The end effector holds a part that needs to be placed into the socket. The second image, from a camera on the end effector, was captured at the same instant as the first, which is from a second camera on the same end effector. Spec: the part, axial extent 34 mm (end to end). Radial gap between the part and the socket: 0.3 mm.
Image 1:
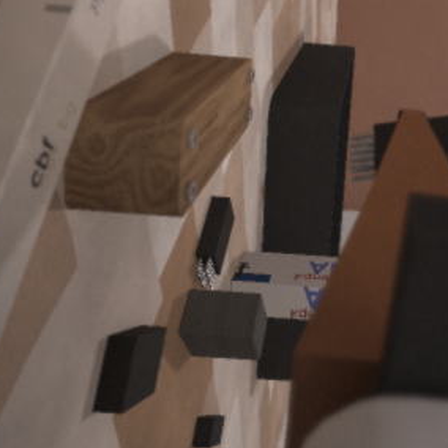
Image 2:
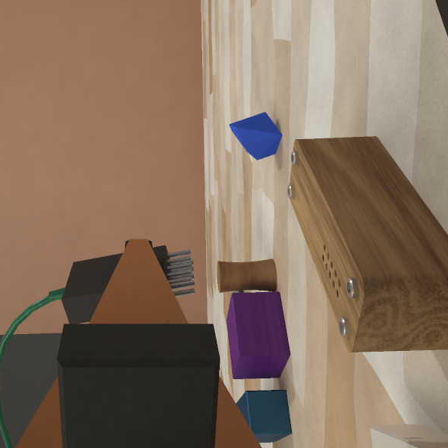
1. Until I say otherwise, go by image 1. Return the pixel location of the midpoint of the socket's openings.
(209, 129)

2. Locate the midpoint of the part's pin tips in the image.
(350, 157)

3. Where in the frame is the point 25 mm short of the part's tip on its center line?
(446, 146)

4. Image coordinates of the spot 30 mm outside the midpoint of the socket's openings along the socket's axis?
(325, 139)

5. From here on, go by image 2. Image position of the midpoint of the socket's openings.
(330, 269)

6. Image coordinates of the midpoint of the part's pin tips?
(192, 270)

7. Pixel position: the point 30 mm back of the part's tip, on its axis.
(83, 290)

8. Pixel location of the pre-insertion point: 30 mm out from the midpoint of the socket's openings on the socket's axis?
(218, 273)

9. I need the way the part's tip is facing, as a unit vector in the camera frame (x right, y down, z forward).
[0.97, -0.20, -0.14]

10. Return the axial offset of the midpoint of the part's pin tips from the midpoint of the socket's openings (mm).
37.2 mm

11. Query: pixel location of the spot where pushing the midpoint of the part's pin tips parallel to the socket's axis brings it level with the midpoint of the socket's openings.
(334, 265)

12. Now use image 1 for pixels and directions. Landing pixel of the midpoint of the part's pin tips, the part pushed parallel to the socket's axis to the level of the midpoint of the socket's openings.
(206, 146)

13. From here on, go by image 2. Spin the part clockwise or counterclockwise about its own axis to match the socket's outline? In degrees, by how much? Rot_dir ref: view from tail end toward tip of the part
Clockwise, 11°

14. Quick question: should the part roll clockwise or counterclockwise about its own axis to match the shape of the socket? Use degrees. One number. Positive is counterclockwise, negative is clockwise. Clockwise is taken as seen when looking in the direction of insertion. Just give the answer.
-11

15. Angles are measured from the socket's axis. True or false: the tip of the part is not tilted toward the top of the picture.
False

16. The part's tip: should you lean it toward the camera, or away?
away

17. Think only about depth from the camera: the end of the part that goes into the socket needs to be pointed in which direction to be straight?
Away from the camera

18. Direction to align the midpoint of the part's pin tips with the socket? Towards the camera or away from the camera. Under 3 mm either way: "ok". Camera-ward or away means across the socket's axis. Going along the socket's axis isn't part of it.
Away

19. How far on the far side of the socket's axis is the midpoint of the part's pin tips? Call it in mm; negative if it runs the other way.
-4.3

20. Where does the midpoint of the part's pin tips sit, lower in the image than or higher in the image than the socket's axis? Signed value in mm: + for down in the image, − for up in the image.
-1.1

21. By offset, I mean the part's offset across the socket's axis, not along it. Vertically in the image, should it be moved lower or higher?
Lower

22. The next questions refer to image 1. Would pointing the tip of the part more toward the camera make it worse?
No
